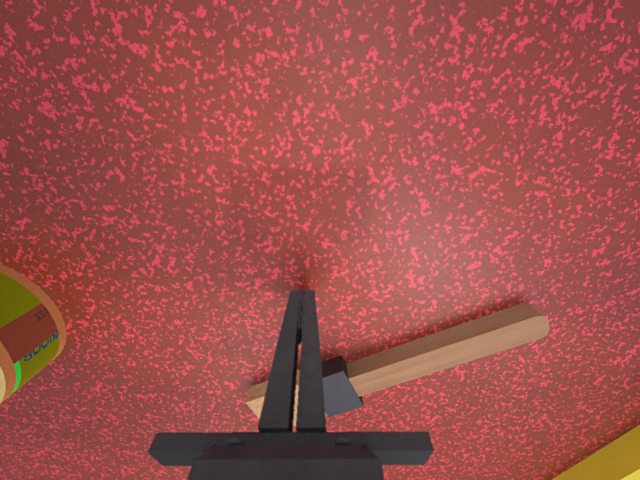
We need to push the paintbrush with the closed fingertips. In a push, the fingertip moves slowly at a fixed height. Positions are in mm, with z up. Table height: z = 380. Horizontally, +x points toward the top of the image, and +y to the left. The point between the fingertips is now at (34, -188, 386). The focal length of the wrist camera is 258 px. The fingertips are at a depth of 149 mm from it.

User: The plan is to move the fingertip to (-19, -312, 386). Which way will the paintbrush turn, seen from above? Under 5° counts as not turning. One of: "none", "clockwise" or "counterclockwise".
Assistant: clockwise
